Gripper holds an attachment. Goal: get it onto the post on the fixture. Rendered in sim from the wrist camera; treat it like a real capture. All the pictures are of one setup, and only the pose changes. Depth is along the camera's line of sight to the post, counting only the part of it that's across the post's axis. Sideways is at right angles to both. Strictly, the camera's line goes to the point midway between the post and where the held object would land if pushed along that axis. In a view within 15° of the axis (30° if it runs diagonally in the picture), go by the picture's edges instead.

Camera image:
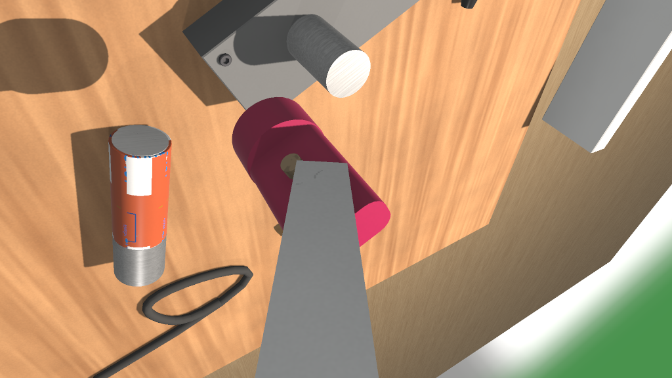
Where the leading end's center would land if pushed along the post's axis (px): [256, 114]

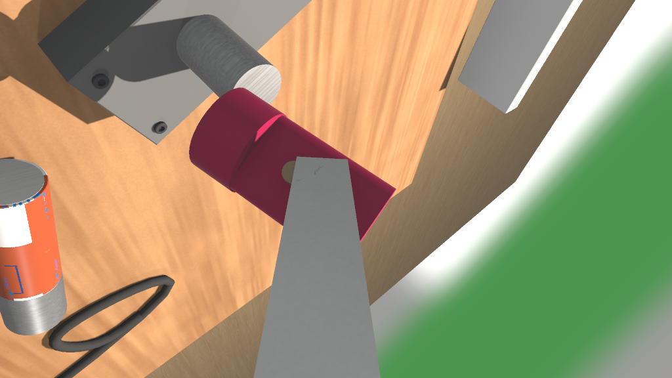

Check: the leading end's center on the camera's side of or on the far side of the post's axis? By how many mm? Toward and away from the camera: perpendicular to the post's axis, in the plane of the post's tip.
Camera's side, 8.2 mm
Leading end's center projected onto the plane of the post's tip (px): [206, 112]

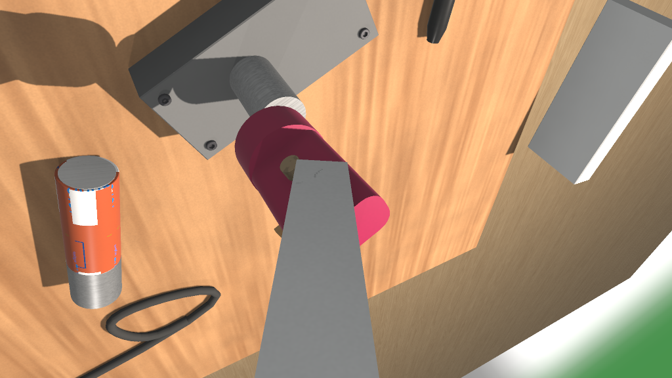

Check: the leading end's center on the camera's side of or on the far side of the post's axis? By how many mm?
Camera's side, 6.8 mm
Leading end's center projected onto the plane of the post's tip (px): [256, 116]

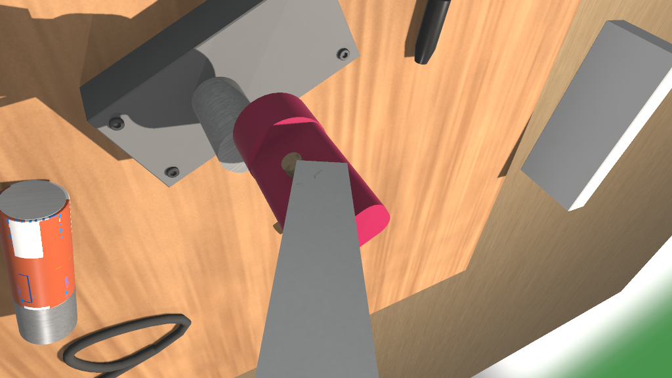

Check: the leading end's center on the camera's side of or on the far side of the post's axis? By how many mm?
Camera's side, 2.8 mm
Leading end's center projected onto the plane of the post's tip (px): [271, 126]

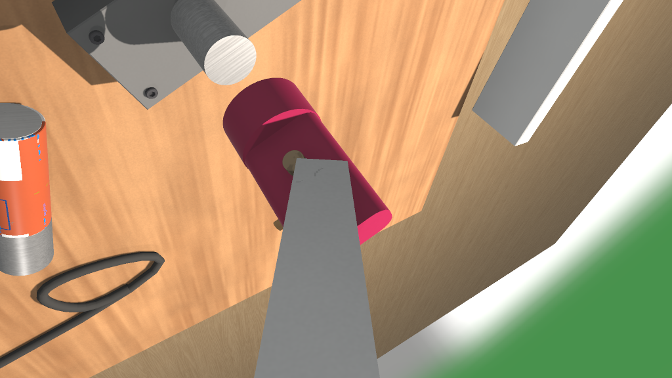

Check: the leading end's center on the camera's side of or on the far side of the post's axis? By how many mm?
Camera's side, 1.1 mm
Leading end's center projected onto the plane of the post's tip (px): [224, 62]

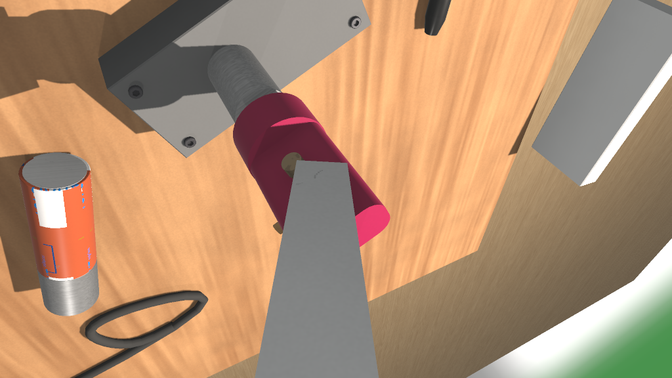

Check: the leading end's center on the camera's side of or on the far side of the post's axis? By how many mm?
0.0 mm
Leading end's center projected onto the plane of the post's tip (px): [262, 113]

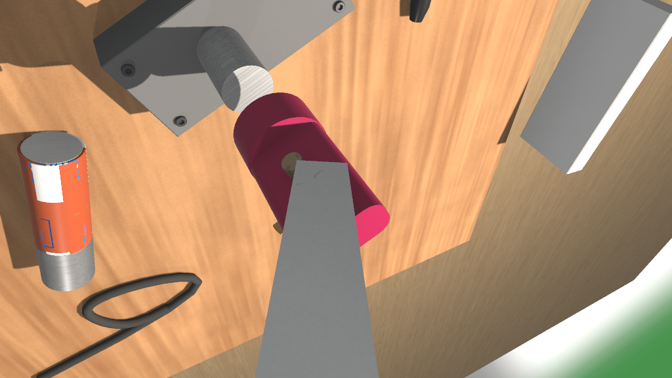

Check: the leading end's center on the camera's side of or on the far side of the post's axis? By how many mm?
Far side, 0.6 mm
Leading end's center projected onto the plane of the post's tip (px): [248, 91]

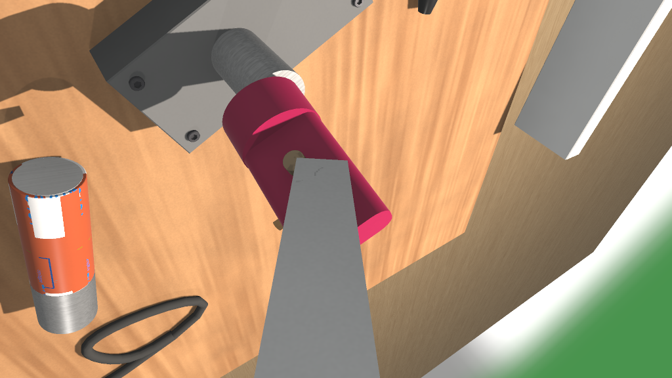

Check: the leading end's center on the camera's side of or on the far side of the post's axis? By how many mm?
Camera's side, 3.2 mm
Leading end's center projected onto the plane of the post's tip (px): [257, 105]
